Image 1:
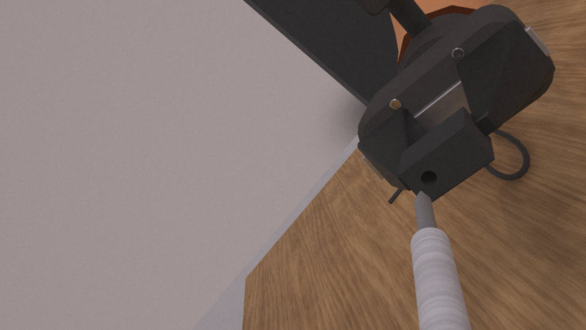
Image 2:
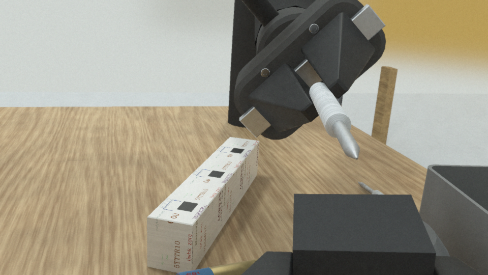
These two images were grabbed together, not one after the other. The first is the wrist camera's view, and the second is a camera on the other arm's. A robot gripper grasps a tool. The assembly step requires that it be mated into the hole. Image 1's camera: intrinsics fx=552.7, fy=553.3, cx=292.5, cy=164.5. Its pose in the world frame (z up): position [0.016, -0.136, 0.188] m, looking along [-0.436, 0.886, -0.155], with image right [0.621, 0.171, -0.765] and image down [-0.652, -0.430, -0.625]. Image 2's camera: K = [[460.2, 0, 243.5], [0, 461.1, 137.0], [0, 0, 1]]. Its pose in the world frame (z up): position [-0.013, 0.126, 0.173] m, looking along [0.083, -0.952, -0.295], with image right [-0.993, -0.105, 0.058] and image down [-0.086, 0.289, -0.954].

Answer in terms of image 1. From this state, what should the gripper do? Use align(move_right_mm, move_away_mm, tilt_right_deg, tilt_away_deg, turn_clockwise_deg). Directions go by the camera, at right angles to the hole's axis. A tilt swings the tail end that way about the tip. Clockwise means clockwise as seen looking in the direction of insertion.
align(1.8, 4.9, -7, 1, 0)
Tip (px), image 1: (420,191)
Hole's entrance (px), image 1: (428,178)
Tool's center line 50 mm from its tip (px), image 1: (438,294)
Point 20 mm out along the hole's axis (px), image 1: (426,204)
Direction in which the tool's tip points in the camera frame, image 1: [0.14, -0.35, 0.92]
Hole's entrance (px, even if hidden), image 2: (376,219)
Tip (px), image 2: (356,158)
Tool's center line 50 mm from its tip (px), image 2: (329,110)
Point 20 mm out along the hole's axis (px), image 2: (365,178)
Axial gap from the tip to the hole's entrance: 22.8 mm
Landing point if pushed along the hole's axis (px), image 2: (367,202)
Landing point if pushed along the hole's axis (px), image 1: (424,163)
